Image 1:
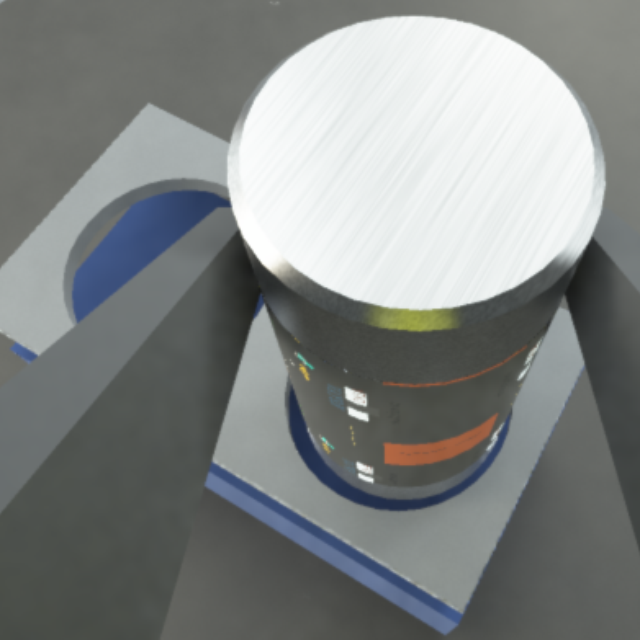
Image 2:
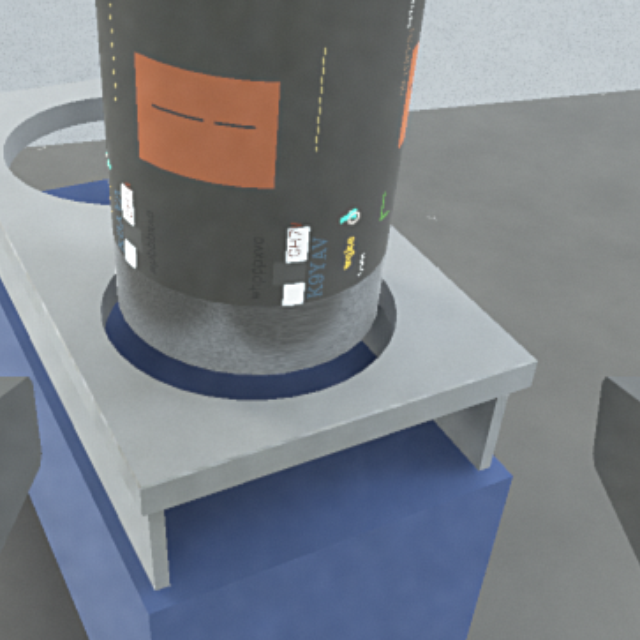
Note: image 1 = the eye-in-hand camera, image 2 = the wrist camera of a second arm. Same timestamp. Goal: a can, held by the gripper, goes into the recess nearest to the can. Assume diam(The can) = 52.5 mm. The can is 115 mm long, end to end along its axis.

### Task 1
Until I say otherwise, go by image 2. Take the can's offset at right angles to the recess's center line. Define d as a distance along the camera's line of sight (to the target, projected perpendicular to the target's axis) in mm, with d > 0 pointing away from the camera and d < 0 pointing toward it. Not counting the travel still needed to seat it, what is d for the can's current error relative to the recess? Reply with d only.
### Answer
-3.0
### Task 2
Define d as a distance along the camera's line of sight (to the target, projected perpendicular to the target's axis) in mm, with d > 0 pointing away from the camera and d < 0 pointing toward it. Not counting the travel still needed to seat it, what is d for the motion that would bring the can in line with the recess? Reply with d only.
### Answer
3.0
